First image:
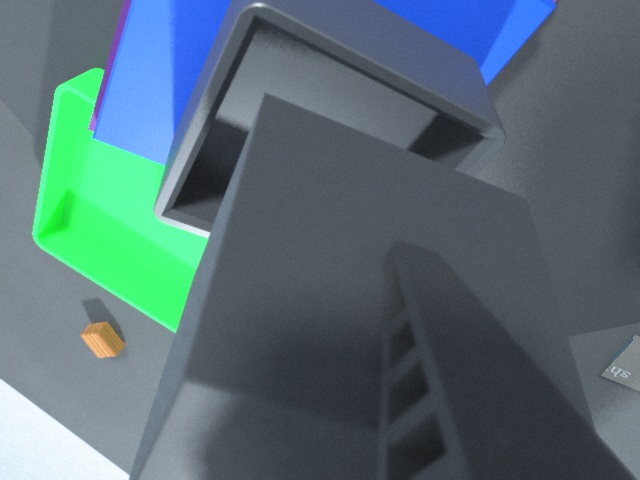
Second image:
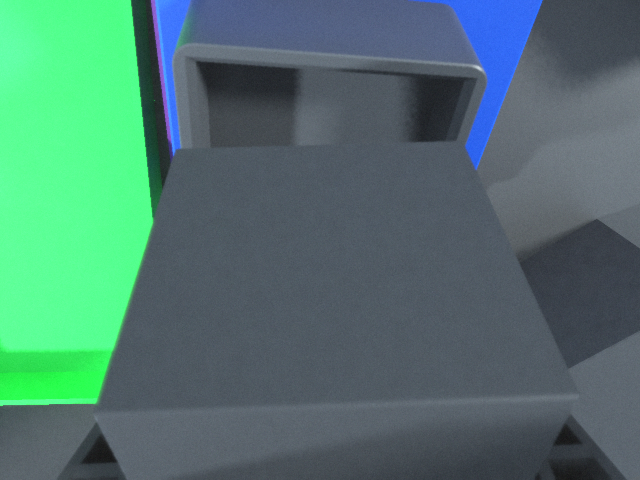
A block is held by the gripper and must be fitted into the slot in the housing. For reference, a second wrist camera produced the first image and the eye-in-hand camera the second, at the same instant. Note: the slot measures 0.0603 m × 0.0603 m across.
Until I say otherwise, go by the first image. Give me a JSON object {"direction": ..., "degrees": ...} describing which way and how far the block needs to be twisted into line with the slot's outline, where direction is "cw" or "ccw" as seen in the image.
{"direction": "cw", "degrees": 6}
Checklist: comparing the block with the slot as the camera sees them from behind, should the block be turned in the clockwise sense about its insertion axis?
Yes
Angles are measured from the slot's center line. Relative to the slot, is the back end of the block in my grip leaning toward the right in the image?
No
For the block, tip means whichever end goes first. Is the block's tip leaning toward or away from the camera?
It's leaning away from the camera.
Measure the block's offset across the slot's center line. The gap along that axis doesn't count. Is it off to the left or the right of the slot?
right
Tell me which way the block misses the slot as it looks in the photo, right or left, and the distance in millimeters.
Right, 6 millimeters
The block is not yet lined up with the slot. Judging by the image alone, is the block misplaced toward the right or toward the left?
Toward the right
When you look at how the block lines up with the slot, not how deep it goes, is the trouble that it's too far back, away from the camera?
Yes
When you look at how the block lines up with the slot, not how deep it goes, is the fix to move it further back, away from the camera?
No
